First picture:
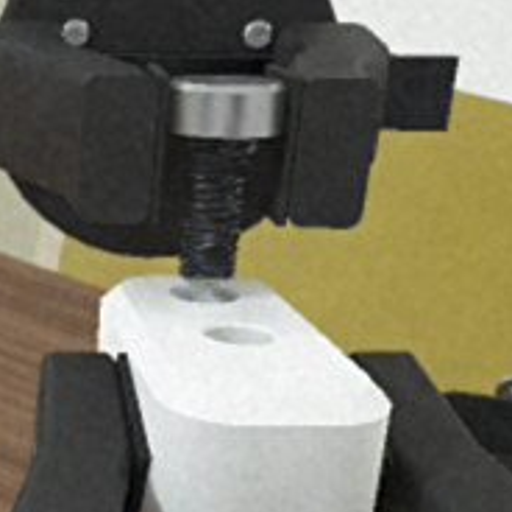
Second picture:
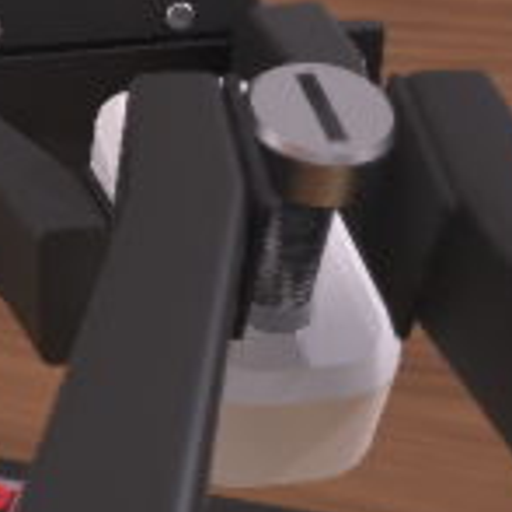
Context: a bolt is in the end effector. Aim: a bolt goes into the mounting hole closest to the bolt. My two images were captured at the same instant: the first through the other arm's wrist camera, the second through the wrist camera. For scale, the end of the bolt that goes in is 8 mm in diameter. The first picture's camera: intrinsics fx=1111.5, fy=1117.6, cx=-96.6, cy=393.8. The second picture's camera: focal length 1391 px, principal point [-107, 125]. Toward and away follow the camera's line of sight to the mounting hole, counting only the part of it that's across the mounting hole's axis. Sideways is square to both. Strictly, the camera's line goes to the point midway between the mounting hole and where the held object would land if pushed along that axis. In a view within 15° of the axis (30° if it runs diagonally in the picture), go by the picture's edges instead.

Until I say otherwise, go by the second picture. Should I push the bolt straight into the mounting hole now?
Yes. It's lined up and straight, so guide it straight in.
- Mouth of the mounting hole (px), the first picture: [204, 293]
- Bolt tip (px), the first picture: [205, 276]
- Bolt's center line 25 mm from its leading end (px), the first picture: [224, 87]
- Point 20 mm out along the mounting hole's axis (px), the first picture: [219, 146]
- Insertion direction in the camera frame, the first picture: [0.00, 0.93, 0.36]
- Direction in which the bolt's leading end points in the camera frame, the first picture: [0.00, 0.93, 0.36]
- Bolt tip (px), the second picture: [275, 286]
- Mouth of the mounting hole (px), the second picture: [272, 301]
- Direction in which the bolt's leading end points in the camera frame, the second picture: [0.01, 0.75, 0.66]
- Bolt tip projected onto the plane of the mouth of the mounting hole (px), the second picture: [272, 301]
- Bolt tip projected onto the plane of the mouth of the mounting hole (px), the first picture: [204, 293]
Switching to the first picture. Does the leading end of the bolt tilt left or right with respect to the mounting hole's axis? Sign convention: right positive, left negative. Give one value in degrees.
0
